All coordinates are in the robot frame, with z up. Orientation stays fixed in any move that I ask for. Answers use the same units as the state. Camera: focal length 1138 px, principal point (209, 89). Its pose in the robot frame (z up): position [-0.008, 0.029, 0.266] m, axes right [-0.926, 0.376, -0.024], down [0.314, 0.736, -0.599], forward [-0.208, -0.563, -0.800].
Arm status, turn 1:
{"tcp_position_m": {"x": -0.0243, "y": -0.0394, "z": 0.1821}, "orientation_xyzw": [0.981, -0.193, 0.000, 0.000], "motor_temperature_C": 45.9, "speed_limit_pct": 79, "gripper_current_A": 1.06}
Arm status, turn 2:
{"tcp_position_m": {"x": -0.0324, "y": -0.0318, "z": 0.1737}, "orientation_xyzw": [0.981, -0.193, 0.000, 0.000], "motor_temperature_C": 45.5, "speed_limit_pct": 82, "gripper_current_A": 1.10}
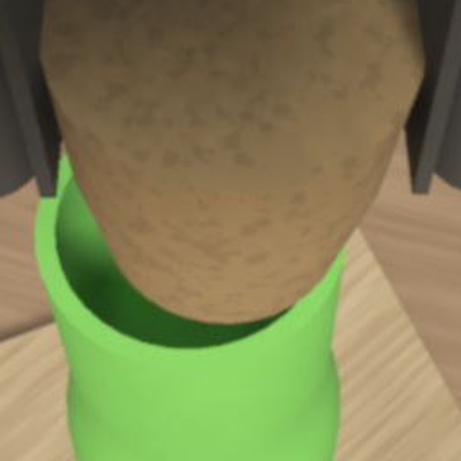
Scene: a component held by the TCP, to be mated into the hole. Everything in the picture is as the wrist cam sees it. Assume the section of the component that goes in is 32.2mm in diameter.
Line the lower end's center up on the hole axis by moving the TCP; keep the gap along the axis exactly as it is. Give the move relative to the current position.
{"x": 0.0024, "y": -0.0047, "z": 0.0000}

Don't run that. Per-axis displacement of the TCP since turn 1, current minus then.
{"x": -0.0081, "y": 0.0076, "z": -0.0084}

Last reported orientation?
[0.981, -0.193, 0.000, 0.000]

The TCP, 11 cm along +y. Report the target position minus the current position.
{"x": 0.0000, "y": 0.1100, "z": 0.0000}
